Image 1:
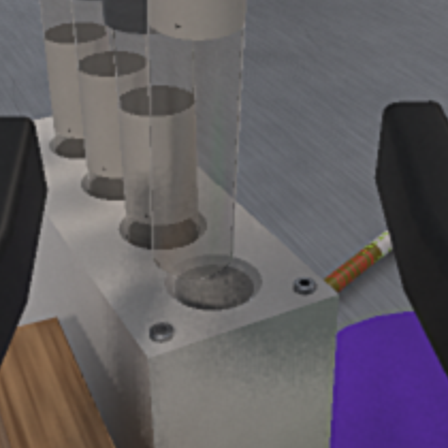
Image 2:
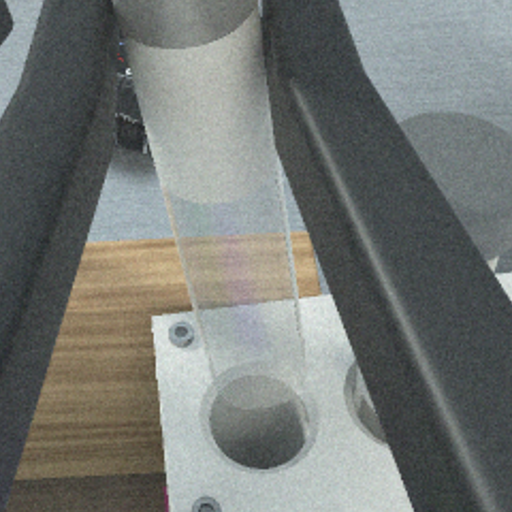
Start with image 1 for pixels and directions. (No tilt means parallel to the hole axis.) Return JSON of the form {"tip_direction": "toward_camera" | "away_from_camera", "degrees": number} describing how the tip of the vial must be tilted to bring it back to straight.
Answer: {"tip_direction": "toward_camera", "degrees": 7}
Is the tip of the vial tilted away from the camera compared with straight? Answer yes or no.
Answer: yes
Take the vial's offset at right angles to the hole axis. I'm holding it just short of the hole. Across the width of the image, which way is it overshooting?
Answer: To the left.
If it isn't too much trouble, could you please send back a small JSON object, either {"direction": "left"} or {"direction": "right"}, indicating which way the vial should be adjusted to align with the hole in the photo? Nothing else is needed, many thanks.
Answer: {"direction": "right"}
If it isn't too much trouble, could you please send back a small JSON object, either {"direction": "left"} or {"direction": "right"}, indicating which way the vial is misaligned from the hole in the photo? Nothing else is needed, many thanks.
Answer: {"direction": "left"}
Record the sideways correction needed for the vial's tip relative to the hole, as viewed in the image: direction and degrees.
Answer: Right, 2°
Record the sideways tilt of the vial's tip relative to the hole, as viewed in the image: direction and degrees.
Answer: Left, 2°
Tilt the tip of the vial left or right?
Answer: Right
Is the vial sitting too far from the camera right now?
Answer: No
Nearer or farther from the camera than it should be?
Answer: nearer
